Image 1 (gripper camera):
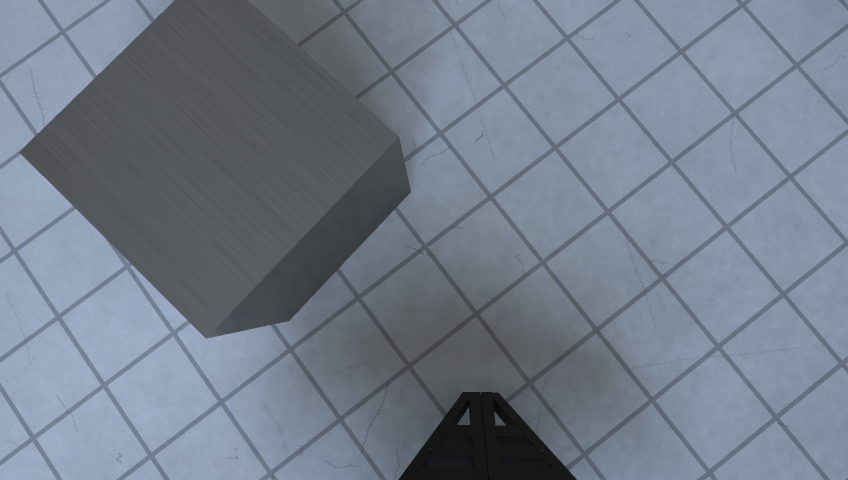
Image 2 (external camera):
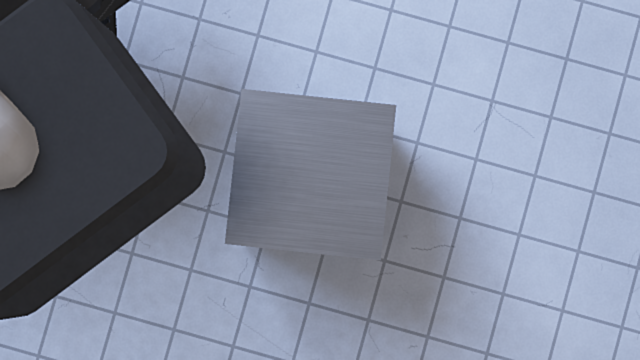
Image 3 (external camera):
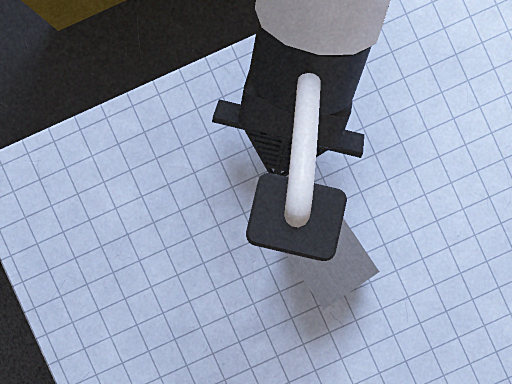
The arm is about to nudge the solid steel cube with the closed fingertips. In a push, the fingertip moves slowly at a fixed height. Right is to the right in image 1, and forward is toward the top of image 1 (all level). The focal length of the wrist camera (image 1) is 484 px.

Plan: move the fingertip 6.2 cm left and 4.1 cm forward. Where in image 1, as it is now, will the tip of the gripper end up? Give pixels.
(244, 234)

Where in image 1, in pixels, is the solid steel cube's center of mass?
(256, 176)

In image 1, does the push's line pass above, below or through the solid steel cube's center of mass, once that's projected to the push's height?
Below it

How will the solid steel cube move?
It slides, and turns clockwise by about 35° (seen from above).

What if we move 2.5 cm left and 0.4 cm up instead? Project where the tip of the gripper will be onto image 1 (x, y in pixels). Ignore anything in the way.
(381, 399)

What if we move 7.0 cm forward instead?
(476, 128)

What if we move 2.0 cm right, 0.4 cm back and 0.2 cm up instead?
(563, 415)
